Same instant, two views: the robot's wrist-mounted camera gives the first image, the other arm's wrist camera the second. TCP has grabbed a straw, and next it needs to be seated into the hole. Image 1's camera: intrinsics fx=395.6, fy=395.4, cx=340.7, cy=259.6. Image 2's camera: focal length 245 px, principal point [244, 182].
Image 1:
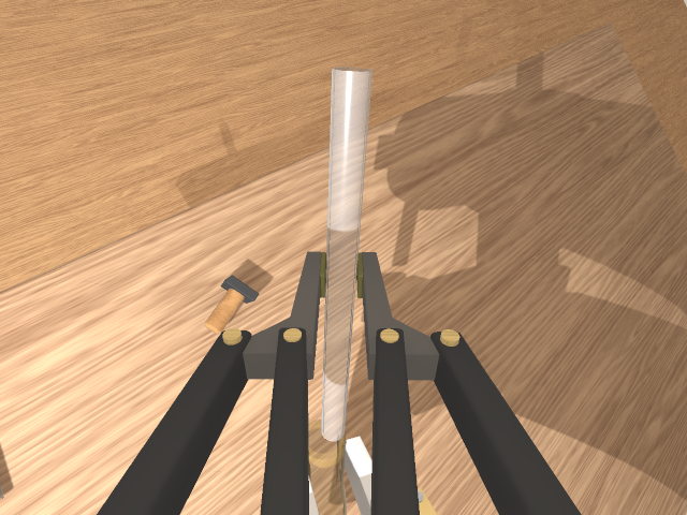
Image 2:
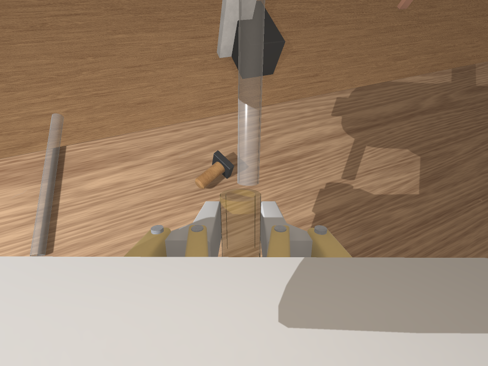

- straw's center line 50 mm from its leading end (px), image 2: [250, 74]
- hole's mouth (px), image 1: [323, 438]
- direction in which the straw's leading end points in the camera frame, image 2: [-0.02, 0.96, 0.27]
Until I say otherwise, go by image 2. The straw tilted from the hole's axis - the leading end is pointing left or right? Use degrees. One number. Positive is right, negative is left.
-1
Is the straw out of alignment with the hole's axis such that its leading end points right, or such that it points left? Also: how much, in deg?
left, 1°
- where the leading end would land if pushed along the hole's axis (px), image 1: [332, 440]
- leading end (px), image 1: [332, 430]
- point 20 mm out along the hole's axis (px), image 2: [239, 155]
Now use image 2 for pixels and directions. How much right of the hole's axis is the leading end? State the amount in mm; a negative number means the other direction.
+4
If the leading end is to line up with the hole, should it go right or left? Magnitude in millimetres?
left, 4 mm
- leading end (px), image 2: [248, 182]
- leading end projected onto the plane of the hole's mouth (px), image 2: [248, 195]
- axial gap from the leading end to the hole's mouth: 7 mm
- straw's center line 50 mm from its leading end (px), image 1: [337, 350]
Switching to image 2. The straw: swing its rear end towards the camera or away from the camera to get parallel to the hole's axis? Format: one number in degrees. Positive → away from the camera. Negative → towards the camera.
0
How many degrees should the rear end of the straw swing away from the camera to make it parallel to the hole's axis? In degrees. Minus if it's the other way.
0
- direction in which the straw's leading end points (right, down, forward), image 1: [-0.04, 0.86, 0.51]
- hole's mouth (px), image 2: [240, 194]
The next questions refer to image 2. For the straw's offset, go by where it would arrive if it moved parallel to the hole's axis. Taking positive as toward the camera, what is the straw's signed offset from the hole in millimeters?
+2 mm
